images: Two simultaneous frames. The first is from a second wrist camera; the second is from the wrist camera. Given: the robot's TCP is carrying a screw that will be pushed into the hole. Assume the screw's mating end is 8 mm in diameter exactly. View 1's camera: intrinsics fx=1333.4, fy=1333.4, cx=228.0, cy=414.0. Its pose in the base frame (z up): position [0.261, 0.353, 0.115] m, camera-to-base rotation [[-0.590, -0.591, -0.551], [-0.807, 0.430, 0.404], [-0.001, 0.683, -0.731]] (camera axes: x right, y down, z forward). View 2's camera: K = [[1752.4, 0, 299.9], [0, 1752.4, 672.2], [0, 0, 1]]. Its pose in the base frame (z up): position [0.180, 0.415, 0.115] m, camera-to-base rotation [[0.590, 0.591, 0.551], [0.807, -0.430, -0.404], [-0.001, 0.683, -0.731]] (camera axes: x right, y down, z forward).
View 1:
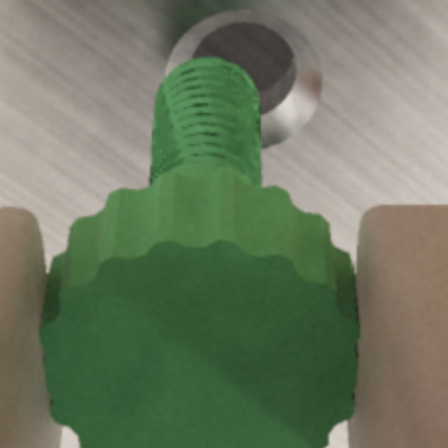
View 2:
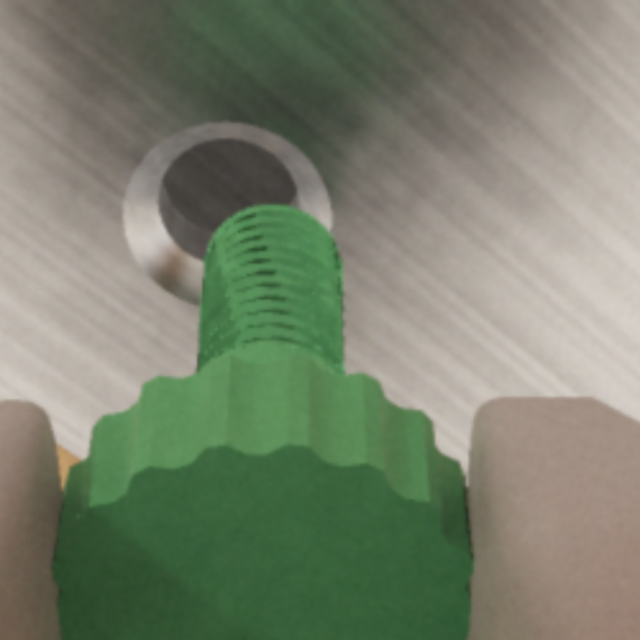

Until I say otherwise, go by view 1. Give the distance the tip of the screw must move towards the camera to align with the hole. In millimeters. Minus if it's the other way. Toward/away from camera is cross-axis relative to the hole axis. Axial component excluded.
-0.6

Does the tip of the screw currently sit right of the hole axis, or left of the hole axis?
left

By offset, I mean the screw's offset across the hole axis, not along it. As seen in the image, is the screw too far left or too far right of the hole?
Too far left
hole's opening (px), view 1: (243, 83)
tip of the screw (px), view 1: (207, 102)
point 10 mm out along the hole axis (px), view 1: (244, 153)
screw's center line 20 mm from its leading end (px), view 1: (203, 263)
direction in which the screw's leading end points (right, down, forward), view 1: [0.00, -0.68, 0.73]
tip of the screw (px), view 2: (273, 263)
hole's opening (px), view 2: (227, 220)
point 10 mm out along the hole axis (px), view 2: (221, 311)
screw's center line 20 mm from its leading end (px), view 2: (268, 474)
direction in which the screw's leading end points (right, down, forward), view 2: [0.00, -0.68, 0.73]
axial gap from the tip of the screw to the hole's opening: 3.9 mm
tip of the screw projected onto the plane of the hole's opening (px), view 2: (274, 229)
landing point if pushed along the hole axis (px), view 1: (208, 76)
